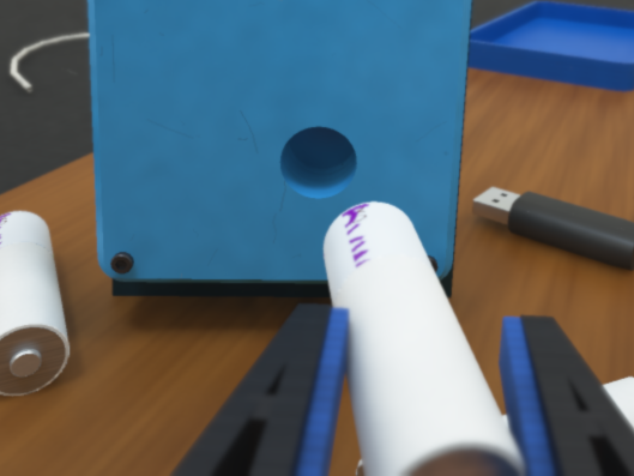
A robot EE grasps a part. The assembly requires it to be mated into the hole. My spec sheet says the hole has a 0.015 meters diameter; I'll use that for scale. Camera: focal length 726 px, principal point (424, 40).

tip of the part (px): (370, 244)
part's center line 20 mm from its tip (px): (393, 318)
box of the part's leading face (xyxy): [323, 201, 415, 287]
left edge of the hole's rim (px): (280, 160)
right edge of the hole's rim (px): (356, 164)
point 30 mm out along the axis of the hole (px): (307, 234)
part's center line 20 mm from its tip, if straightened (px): (371, 321)
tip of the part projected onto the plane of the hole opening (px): (368, 163)
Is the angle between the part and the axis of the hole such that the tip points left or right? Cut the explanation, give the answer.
left
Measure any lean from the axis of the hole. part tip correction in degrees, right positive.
8
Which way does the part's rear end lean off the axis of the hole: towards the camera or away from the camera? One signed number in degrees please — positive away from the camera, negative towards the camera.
-1
